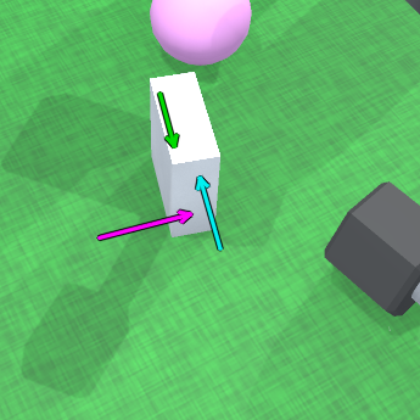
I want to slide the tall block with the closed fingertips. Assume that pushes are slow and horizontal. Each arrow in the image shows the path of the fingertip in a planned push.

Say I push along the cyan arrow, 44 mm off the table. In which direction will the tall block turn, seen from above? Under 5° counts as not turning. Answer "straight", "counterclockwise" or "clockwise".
straight
